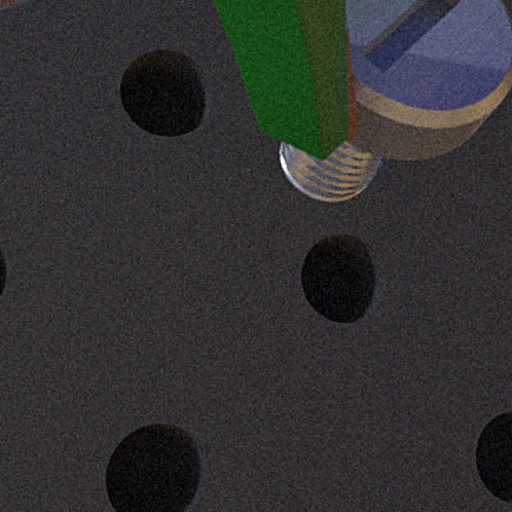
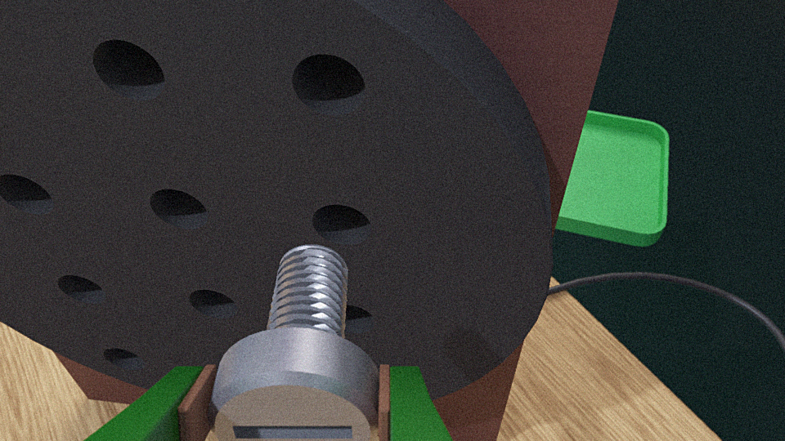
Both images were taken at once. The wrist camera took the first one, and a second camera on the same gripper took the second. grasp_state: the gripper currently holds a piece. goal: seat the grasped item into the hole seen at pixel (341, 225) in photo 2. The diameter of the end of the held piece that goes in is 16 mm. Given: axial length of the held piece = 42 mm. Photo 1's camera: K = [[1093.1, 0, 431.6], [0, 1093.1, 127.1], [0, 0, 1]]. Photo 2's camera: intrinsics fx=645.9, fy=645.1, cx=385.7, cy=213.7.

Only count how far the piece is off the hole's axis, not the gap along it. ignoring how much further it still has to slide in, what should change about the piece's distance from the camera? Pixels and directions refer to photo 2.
make it farther
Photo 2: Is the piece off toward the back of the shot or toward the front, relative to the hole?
Toward the front
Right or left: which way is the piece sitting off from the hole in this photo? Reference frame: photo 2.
left
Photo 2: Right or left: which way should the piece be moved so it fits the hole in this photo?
right
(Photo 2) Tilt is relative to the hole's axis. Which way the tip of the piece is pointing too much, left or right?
It points too much to the left.
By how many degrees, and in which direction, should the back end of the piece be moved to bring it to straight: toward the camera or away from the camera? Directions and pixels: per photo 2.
10°, away from the camera
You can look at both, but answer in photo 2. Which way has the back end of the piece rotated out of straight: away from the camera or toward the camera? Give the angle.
Toward the camera, 10°
